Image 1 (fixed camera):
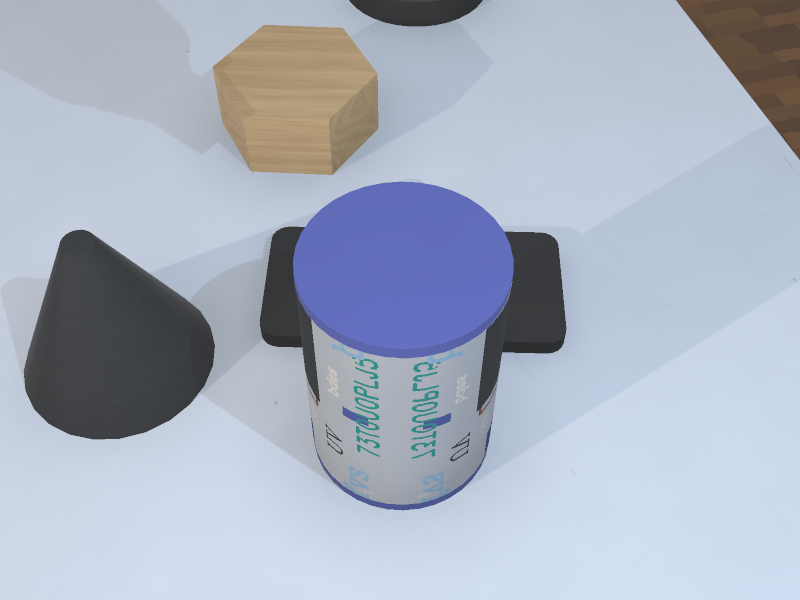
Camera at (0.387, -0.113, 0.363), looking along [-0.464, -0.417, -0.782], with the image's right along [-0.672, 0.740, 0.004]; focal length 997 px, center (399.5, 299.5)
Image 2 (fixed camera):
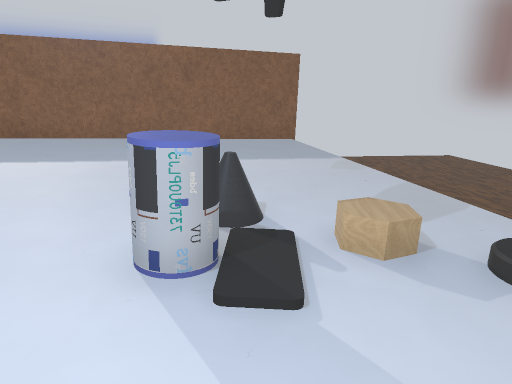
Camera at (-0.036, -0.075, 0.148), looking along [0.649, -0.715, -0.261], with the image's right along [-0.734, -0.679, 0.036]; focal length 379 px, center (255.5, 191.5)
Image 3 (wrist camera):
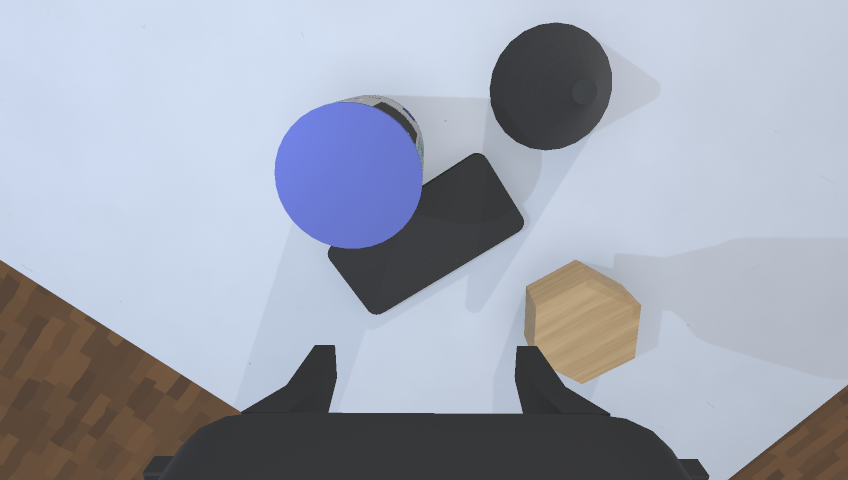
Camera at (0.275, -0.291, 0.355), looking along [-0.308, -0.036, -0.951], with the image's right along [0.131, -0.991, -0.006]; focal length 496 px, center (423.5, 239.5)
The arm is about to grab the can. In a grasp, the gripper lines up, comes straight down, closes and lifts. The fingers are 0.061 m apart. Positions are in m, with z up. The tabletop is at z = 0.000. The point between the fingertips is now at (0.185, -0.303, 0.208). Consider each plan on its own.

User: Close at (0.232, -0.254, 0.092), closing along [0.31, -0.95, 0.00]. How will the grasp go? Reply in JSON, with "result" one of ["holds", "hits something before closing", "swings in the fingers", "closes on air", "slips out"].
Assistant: {"result": "hits something before closing"}

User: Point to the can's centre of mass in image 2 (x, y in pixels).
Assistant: (175, 199)

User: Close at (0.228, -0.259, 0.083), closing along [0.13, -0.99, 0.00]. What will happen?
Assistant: A finger hits the can on the way in.

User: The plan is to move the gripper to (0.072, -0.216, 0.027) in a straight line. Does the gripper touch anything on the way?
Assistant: No.

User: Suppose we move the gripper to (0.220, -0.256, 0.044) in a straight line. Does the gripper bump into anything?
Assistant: Yes.
